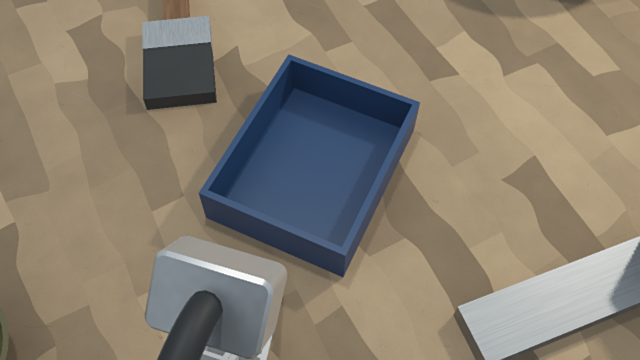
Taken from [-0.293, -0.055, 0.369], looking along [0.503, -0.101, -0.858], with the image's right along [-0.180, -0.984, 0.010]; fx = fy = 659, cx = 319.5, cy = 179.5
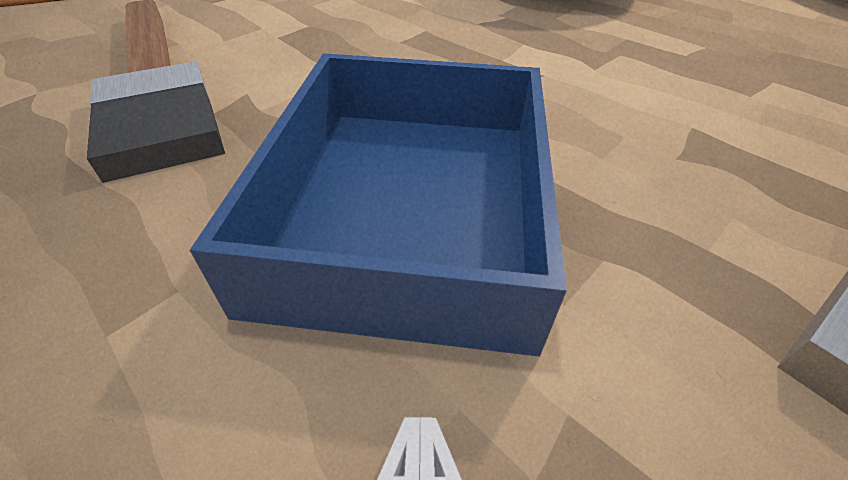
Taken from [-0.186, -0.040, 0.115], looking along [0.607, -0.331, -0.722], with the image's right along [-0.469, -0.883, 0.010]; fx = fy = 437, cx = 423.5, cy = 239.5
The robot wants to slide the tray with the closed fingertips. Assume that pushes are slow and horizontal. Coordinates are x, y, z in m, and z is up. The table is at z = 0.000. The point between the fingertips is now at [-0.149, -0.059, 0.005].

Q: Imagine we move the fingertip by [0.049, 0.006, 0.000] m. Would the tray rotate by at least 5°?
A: Yes
